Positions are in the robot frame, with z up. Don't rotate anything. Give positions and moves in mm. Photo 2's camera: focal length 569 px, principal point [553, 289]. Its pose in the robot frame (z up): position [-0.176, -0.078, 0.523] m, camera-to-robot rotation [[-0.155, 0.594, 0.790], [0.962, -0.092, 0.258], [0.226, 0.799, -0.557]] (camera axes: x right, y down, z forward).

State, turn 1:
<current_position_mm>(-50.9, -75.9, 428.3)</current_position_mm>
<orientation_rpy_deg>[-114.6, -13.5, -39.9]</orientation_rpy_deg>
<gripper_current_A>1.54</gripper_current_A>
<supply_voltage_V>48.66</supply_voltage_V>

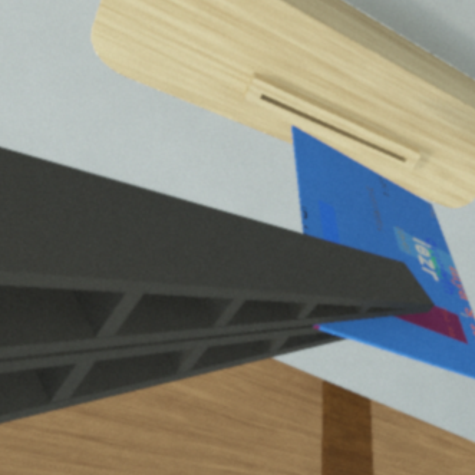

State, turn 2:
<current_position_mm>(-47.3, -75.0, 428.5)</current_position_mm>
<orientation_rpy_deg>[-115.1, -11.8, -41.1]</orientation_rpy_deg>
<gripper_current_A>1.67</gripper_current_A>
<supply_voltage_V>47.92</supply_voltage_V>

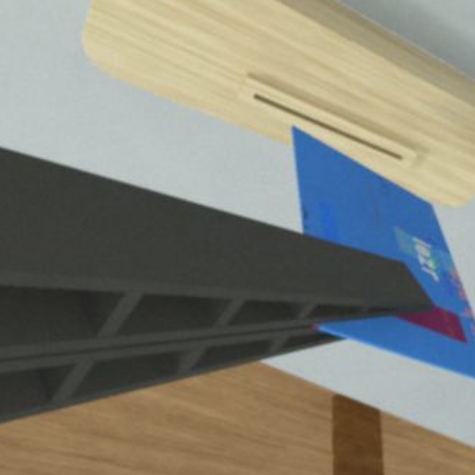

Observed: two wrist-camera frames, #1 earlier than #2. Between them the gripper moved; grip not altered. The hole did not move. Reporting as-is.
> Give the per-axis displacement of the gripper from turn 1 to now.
(3.6, 0.9, 0.2)
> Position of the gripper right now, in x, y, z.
(-47.3, -75.0, 428.5)
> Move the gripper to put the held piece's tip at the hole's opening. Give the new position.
(-42.5, -86.0, 401.8)
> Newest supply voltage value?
47.92 V
